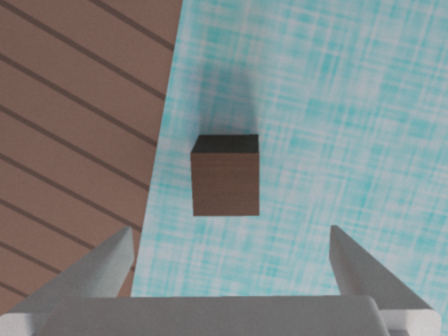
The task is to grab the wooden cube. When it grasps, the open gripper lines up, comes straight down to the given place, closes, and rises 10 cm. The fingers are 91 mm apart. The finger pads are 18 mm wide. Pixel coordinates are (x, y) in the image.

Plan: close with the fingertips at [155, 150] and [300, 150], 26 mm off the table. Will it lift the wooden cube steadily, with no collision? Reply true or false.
true
